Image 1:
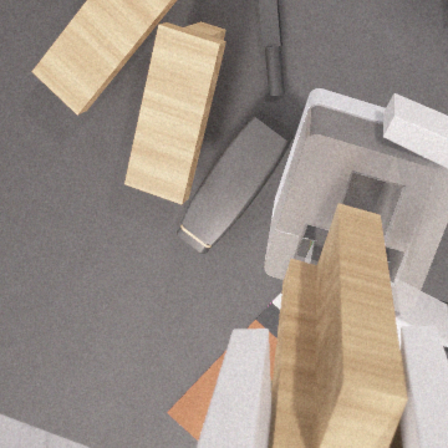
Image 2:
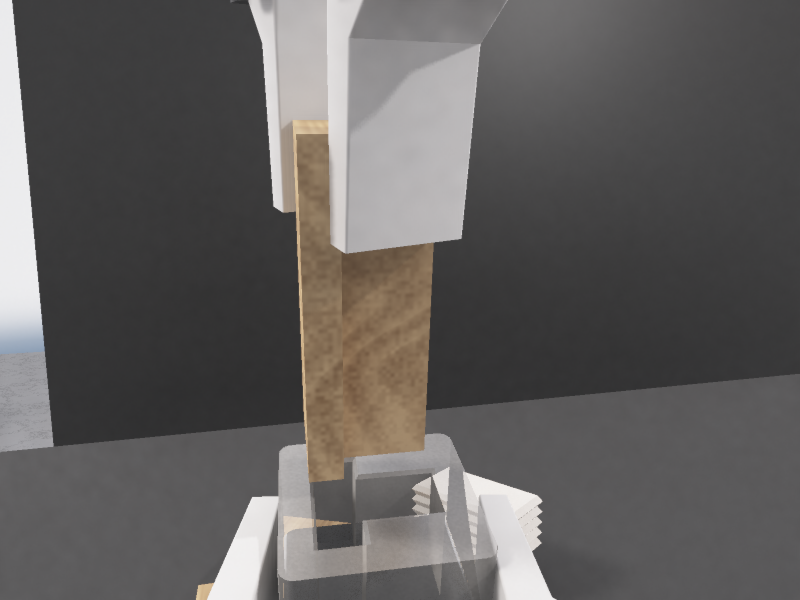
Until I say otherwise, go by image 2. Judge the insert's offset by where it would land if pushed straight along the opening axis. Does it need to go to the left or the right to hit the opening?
right
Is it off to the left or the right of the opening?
left
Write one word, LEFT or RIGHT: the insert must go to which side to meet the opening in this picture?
RIGHT
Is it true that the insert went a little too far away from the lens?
Yes
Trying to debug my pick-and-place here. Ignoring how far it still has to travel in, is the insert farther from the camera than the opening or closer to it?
Farther
